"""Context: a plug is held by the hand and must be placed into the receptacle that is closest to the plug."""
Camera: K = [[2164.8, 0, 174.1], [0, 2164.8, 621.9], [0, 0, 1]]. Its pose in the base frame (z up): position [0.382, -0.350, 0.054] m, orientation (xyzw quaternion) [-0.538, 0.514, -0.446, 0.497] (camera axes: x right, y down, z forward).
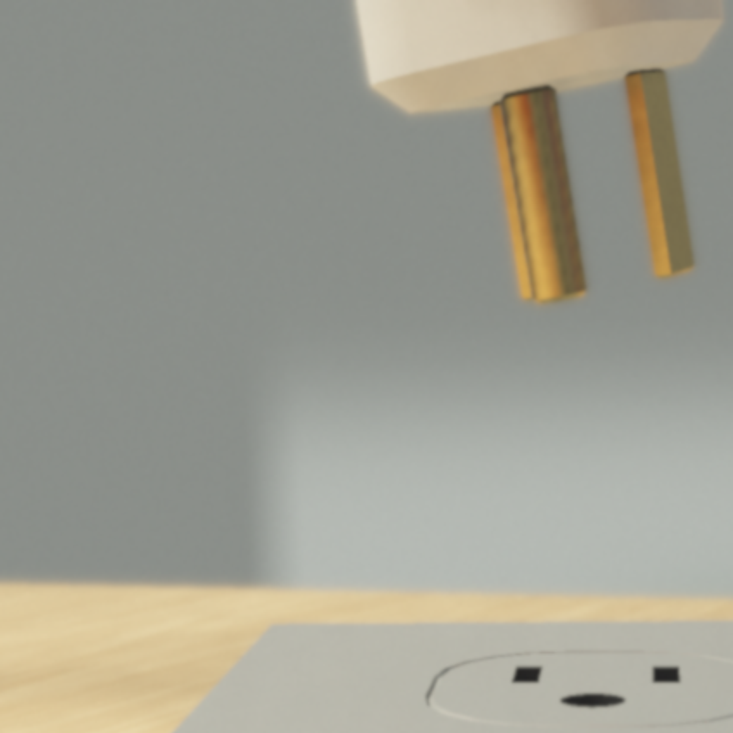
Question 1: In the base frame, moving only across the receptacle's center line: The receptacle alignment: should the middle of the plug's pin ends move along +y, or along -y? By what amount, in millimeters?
-y, 0.2 mm

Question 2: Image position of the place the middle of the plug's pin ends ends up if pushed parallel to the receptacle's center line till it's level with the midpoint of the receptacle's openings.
(591, 686)

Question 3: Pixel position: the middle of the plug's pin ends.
(586, 293)

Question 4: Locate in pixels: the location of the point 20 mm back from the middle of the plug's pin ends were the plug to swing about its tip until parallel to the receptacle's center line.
(583, 59)

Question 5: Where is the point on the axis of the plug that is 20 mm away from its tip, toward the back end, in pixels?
(550, 63)

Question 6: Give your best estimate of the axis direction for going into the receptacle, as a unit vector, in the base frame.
[0.07, -0.01, -1.00]

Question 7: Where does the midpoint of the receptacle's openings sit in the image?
(594, 686)

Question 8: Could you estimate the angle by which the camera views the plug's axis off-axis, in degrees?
88 degrees

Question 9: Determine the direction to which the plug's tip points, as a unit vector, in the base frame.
[0.06, -0.15, -0.99]

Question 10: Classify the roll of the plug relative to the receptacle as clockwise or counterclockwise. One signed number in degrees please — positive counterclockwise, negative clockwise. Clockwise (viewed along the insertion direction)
-20

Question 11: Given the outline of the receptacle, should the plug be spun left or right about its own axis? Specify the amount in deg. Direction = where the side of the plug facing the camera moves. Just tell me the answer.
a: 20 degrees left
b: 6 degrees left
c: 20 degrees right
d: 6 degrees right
c
